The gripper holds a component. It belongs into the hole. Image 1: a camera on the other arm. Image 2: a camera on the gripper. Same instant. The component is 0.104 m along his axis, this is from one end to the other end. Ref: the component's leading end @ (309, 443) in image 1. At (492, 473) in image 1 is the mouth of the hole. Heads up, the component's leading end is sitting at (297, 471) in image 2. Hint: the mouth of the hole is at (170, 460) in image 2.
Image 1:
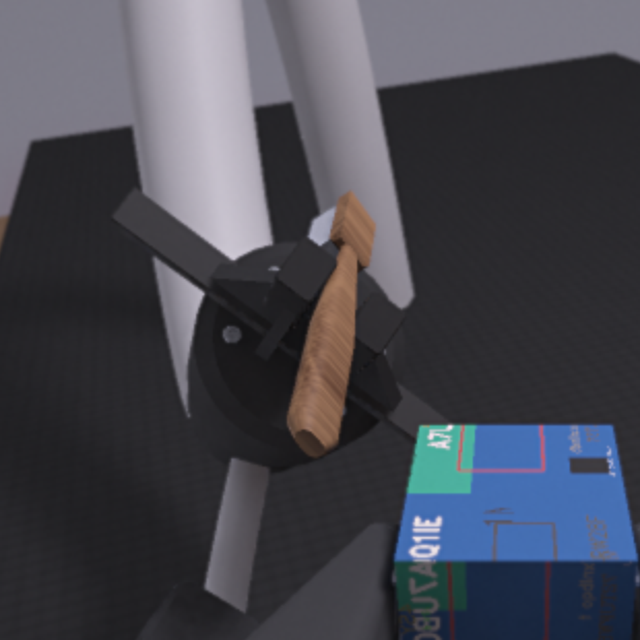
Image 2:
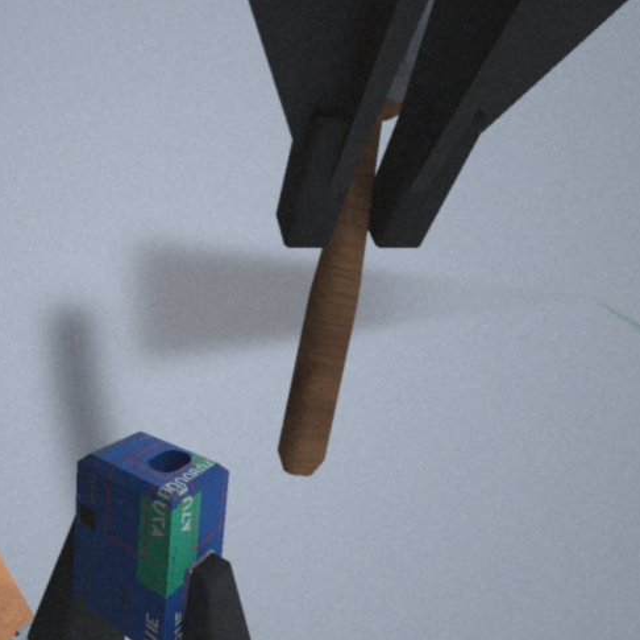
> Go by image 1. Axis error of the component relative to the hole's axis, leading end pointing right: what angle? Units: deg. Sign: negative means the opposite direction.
4
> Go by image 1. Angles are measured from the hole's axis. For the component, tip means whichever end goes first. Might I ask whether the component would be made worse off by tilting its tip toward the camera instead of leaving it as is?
No
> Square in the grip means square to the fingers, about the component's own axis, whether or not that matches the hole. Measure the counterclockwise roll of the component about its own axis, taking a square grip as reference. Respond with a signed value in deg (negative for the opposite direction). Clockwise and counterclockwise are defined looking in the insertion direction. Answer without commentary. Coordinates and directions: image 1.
21
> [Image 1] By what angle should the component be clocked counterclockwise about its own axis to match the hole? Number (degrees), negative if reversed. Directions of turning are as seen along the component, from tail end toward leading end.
31
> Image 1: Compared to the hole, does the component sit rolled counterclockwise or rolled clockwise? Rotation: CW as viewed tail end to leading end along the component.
clockwise
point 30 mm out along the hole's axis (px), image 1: (495, 401)
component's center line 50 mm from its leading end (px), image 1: (337, 310)
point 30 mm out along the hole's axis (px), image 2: (177, 351)
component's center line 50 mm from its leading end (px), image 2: (344, 245)
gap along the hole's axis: 9.6 mm
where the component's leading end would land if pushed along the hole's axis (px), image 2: (292, 512)
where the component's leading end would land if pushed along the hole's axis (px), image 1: (299, 468)
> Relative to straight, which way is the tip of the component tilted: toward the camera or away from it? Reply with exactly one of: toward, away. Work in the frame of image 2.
toward
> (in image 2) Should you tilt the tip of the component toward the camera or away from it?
away
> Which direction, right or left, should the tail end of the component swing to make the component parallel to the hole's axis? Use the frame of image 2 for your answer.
left
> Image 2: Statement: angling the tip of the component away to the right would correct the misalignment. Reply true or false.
true
